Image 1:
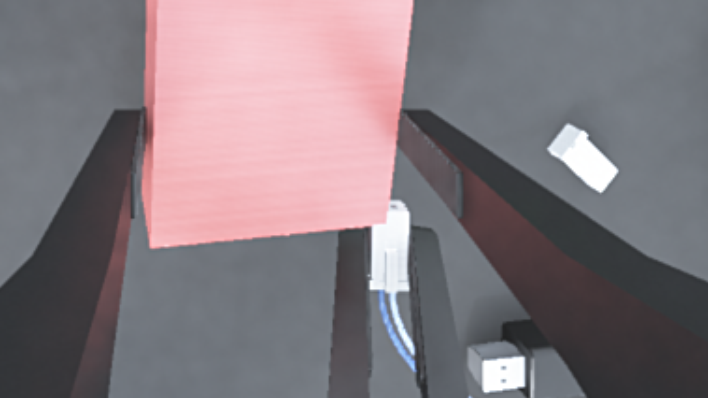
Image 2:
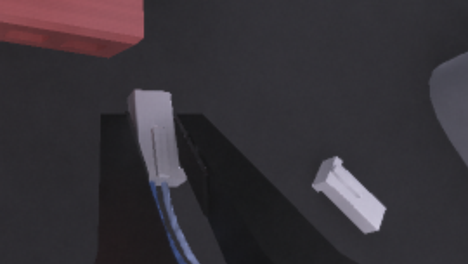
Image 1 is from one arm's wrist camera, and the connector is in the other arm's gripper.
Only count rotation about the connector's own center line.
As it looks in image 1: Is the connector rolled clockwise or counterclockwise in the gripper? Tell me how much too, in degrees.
Counterclockwise, 12°
